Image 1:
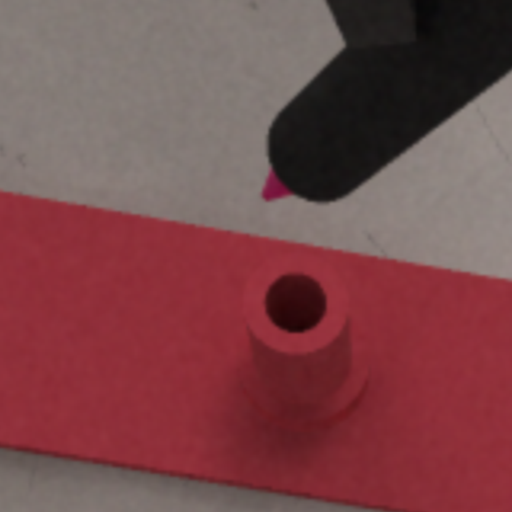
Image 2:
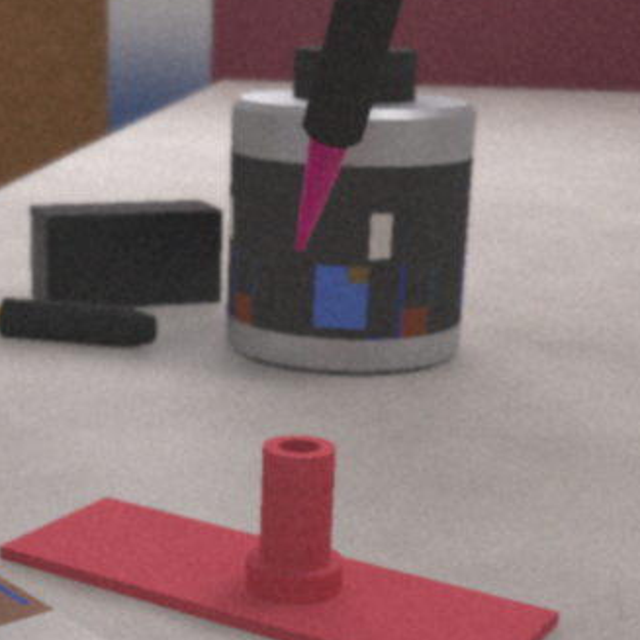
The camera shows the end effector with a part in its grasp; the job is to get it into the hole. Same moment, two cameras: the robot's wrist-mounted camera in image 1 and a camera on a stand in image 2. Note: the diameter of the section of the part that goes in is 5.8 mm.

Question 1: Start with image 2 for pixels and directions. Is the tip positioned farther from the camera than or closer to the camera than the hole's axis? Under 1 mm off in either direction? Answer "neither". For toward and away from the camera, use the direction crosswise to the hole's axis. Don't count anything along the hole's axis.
neither
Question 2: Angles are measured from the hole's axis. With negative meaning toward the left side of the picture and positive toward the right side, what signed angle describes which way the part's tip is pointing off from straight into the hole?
-12°
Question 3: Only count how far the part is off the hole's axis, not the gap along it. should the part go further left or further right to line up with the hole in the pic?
further right
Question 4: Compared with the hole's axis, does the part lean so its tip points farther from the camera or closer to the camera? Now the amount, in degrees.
15° farther
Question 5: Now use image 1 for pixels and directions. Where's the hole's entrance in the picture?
(295, 303)
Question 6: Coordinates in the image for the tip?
(267, 194)
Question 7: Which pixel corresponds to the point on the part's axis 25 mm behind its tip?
(339, 131)
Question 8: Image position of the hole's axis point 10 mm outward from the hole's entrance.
(291, 269)
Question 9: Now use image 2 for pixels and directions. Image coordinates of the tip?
(299, 249)
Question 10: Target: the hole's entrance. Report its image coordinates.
(299, 446)
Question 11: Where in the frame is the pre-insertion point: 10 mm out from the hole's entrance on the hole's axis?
(302, 381)
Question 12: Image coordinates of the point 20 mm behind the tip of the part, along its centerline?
(335, 118)
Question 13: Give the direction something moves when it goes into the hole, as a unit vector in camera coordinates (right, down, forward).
[-0.02, 0.95, 0.31]
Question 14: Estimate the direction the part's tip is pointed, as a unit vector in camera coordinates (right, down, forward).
[-0.21, 0.82, 0.54]
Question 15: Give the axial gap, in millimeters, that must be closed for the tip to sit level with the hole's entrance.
29.6 mm
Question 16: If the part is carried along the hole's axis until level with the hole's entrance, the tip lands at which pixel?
(291, 445)
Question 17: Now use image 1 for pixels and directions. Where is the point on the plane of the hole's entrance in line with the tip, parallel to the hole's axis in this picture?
(284, 304)
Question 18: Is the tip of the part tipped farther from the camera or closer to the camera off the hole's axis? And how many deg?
12° farther
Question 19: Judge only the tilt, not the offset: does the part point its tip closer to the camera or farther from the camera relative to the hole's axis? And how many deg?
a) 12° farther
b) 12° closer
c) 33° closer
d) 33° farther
a
